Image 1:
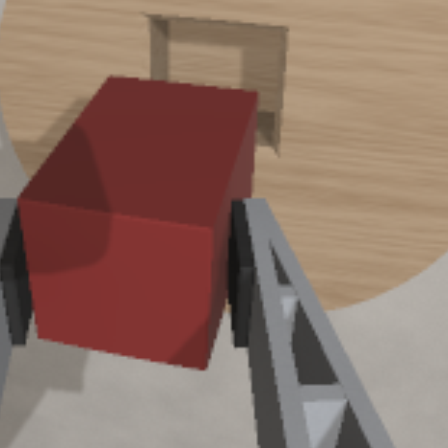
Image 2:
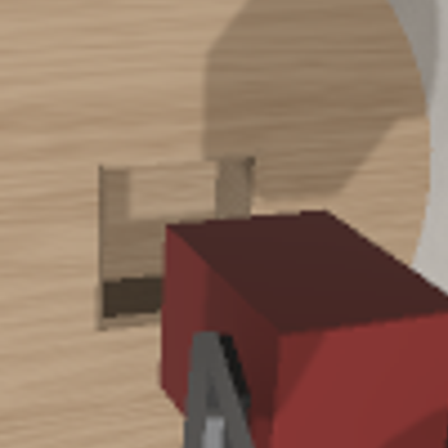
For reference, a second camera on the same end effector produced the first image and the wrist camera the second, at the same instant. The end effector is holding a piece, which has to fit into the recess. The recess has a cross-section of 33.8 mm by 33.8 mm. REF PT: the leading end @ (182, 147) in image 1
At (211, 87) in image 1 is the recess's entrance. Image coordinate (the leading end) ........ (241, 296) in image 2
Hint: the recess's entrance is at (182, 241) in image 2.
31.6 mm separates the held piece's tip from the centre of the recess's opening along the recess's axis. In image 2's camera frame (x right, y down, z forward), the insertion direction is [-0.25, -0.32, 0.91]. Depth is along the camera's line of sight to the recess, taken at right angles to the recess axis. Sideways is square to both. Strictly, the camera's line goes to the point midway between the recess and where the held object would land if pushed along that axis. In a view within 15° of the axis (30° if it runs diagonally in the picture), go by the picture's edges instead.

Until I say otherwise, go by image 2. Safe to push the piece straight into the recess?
Yes. It's lined up and straight, so guide it straight in.
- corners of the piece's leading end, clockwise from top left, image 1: (112, 76), (257, 92), (248, 214), (117, 196)
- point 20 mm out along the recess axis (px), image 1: (194, 123)
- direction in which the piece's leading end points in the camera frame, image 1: [0.25, -0.47, 0.84]
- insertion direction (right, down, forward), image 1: [0.25, -0.47, 0.84]
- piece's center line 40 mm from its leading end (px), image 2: (339, 390)
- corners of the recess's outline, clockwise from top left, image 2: (108, 171), (258, 159), (249, 305), (105, 322)
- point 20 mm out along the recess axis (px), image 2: (218, 275)
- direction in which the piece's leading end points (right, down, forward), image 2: [-0.25, -0.32, 0.91]
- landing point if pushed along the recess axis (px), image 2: (182, 241)
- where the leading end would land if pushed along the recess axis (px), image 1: (210, 87)
